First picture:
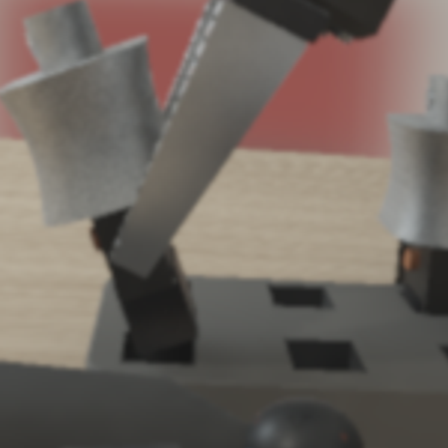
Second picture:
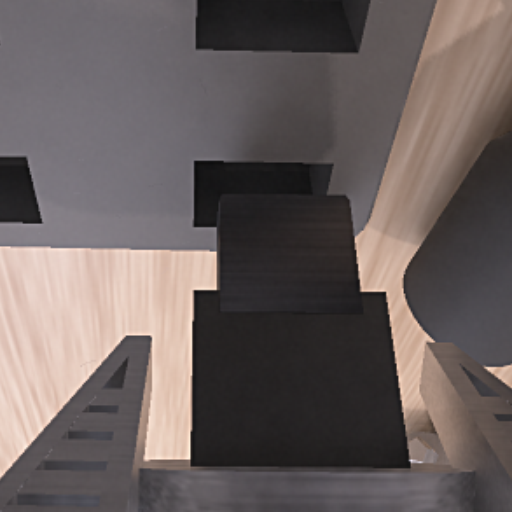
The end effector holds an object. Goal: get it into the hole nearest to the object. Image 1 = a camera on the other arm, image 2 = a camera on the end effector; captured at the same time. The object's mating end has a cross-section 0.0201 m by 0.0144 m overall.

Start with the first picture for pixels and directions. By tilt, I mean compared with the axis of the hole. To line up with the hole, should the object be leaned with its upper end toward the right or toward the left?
Its upper end should be leaned toward the right.
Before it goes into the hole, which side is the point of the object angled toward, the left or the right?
It's angled toward the right.
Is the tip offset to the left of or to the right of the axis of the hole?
Right
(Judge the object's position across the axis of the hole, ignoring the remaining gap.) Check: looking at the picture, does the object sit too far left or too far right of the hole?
Too far right
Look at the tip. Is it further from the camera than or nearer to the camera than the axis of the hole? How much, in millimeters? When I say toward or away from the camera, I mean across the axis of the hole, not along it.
2.6 mm nearer
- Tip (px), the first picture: (169, 333)
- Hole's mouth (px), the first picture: (158, 347)
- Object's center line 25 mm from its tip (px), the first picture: (134, 233)
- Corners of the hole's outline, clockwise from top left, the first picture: (124, 331), (194, 334), (196, 365), (120, 362)
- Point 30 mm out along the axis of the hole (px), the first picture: (164, 222)
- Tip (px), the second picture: (278, 208)
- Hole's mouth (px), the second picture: (259, 196)
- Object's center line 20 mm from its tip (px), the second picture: (286, 339)
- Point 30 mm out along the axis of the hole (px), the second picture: (273, 369)
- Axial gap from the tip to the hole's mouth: 4.4 mm
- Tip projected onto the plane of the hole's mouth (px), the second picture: (276, 188)
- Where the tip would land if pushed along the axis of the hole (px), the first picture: (168, 351)
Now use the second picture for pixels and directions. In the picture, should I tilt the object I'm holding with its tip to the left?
Yes
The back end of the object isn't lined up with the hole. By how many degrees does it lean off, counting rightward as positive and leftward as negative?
-2.5°
